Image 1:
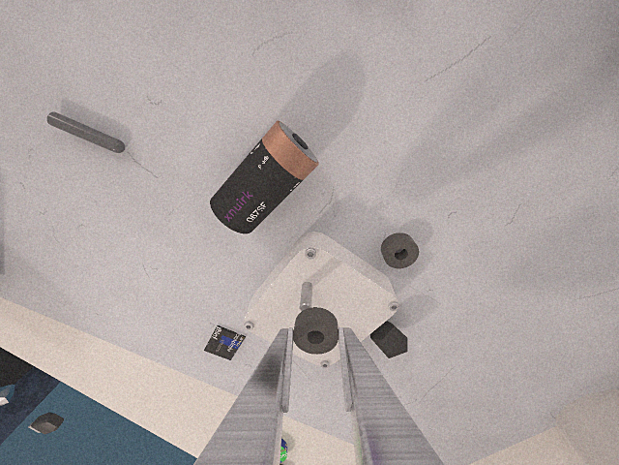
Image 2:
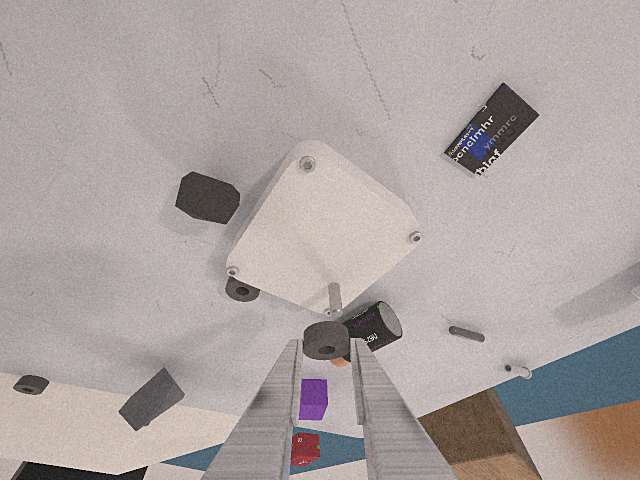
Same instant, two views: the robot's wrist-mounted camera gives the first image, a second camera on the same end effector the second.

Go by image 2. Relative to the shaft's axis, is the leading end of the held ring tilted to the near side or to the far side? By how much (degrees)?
near side, 4°
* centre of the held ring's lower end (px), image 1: (316, 324)
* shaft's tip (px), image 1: (305, 308)
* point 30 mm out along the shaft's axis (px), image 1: (300, 364)
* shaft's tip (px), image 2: (336, 314)
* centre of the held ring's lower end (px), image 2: (325, 332)
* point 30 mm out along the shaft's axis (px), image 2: (342, 380)
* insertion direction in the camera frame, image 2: [-0.04, -0.62, 0.79]
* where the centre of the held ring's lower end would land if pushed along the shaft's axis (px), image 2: (324, 314)
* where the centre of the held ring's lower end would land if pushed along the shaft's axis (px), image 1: (316, 309)
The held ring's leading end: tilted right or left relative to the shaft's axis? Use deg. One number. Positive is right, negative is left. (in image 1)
+1
